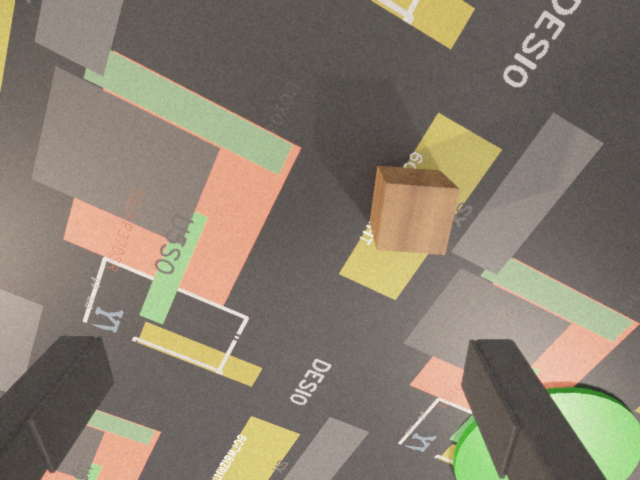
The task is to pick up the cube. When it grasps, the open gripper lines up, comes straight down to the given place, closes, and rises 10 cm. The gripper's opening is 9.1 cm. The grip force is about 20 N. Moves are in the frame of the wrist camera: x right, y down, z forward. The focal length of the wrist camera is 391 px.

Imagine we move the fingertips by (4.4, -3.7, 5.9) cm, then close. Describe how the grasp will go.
It's held firmly, and lifts cleanly.

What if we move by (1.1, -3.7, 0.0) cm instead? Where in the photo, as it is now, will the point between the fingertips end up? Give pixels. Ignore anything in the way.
(327, 217)
